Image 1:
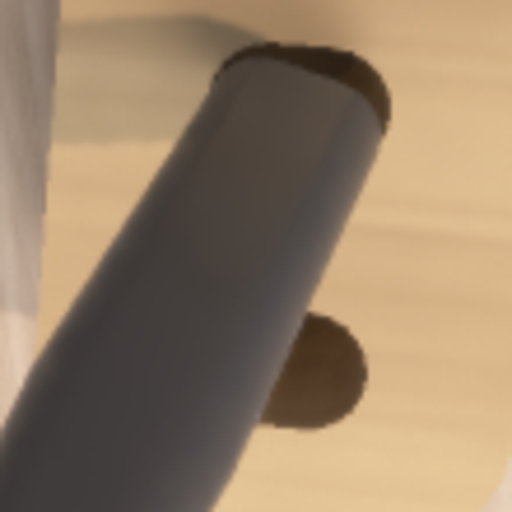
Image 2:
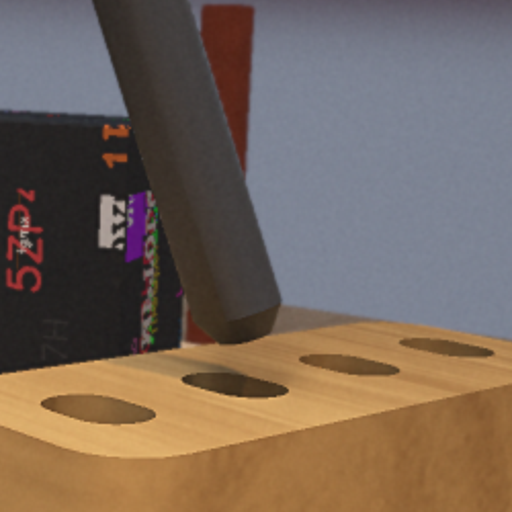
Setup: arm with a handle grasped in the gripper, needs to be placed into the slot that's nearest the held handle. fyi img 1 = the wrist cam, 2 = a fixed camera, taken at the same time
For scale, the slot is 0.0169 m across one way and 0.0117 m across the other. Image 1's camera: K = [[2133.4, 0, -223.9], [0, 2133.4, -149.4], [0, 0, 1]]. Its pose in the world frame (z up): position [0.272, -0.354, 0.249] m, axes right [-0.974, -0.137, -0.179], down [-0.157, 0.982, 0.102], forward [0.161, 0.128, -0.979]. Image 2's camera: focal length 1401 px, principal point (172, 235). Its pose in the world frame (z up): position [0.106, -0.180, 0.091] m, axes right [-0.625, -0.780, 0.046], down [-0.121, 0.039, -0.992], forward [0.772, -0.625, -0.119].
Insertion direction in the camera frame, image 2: [-0.05, 0.99, 0.12]
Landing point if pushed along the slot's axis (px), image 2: (243, 383)
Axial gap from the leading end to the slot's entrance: 6.6 mm
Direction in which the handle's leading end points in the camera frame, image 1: [0.43, -0.31, 0.85]
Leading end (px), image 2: (245, 337)

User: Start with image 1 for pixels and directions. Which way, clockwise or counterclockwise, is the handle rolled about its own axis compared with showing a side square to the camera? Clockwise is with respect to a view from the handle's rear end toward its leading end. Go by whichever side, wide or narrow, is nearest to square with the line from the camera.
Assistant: Counterclockwise
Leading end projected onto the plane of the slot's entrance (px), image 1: (300, 87)
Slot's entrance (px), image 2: (234, 384)

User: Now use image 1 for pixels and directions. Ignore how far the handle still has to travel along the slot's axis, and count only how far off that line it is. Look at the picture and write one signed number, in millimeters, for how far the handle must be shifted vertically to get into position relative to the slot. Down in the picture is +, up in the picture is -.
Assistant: +1.8 mm

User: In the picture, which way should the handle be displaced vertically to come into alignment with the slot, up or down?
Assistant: Down

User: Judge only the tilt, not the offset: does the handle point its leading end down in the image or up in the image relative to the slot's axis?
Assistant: Up

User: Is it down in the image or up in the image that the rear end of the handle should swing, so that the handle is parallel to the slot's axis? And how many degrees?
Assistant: 12° up
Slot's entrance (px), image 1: (298, 106)
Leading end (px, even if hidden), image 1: (304, 102)

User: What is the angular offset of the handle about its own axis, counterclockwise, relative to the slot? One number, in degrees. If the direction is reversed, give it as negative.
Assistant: -11

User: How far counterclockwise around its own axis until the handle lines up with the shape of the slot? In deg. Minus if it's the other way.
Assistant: 11
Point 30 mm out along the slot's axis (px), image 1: (321, 187)
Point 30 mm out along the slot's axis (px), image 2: (245, 174)
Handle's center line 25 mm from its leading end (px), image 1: (236, 227)

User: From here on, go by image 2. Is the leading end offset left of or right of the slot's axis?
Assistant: Right

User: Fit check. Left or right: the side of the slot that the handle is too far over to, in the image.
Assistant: Right

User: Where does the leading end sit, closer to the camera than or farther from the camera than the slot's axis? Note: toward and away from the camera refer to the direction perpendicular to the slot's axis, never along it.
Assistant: Farther

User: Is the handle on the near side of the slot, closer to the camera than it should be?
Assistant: No
